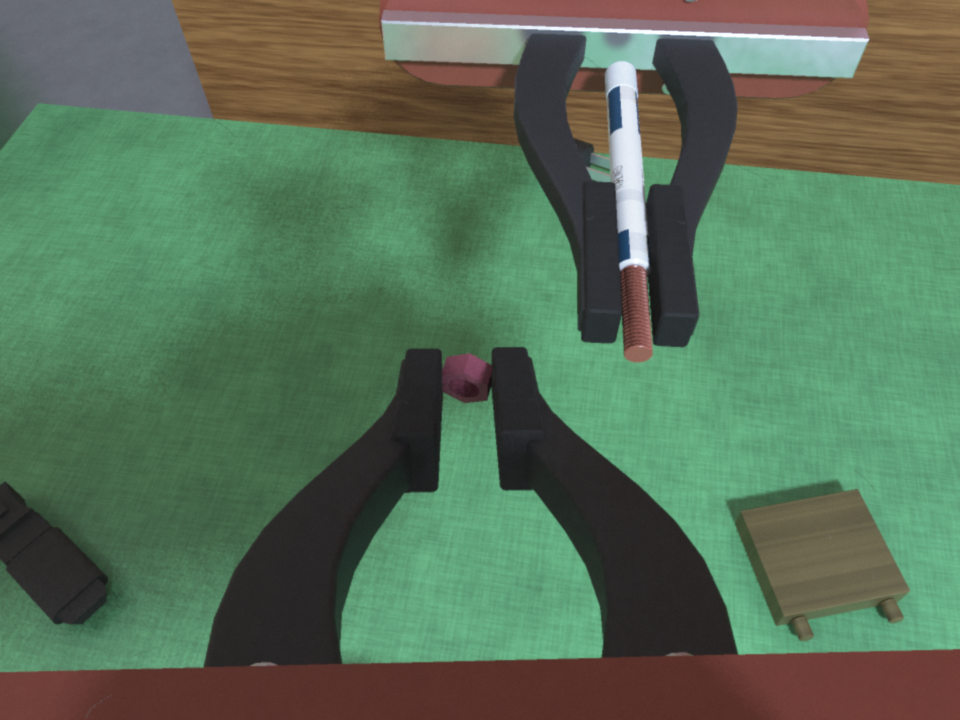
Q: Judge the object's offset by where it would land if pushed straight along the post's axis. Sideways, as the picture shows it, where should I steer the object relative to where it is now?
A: Further right
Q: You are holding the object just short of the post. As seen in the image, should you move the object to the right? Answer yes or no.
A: Yes
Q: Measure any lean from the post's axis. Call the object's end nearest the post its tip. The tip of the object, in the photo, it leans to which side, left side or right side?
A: right
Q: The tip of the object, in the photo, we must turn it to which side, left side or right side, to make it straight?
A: left
